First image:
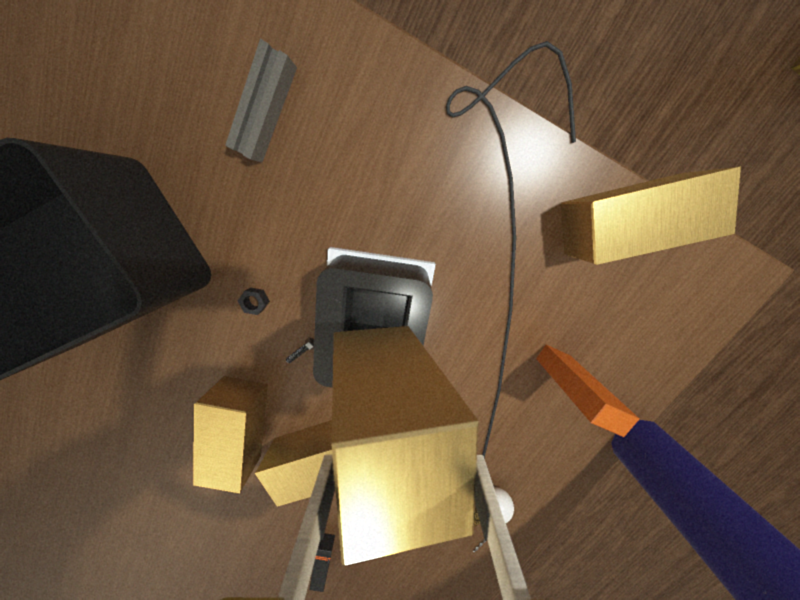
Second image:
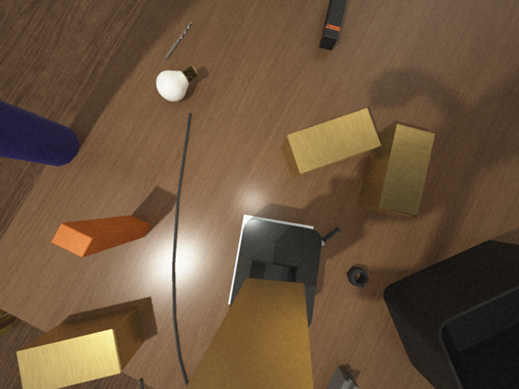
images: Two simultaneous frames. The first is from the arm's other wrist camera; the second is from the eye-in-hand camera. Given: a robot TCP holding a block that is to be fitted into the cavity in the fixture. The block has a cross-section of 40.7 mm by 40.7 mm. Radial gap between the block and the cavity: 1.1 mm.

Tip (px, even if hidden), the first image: (373, 362)
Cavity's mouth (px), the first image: (374, 321)
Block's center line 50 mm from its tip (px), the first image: (388, 416)
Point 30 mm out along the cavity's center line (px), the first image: (369, 343)
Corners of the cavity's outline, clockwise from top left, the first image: (346, 288), (409, 297), (400, 351), (342, 343)
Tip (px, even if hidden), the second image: (274, 308)
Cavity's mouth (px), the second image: (272, 288)
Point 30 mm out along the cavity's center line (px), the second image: (276, 302)
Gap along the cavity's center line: 46.5 mm
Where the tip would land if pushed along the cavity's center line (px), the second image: (268, 285)
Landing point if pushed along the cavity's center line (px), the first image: (380, 325)
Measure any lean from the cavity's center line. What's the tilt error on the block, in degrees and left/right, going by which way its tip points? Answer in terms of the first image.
11° left
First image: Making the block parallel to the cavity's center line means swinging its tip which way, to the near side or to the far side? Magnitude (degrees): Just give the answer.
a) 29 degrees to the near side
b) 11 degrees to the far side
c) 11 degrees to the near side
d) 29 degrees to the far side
c
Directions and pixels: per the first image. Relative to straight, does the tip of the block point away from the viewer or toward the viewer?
away
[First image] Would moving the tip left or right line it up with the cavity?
Left
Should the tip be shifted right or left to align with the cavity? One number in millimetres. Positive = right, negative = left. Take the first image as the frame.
-4.5
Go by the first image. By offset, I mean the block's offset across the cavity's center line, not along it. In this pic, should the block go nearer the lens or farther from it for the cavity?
Nearer
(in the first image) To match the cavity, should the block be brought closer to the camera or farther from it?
Closer
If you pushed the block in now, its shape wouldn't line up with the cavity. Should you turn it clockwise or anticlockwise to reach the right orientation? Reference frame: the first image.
Turn it clockwise.
